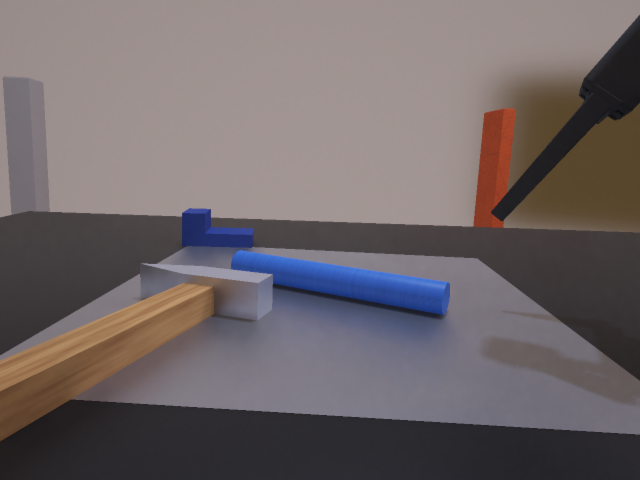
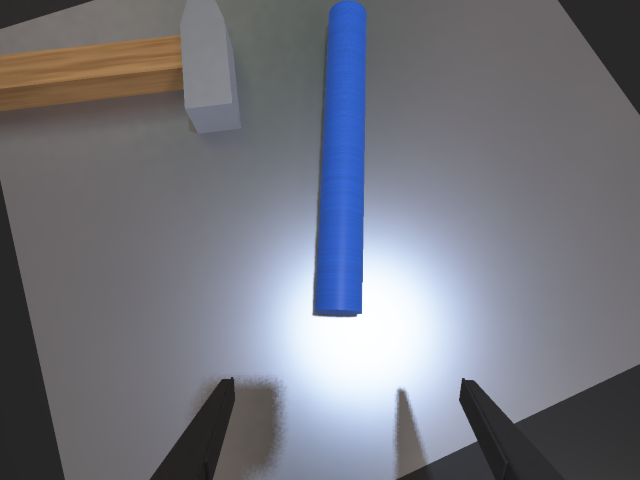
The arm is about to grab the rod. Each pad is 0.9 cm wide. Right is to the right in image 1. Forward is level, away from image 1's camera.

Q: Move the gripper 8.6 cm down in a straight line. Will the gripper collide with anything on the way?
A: Yes.
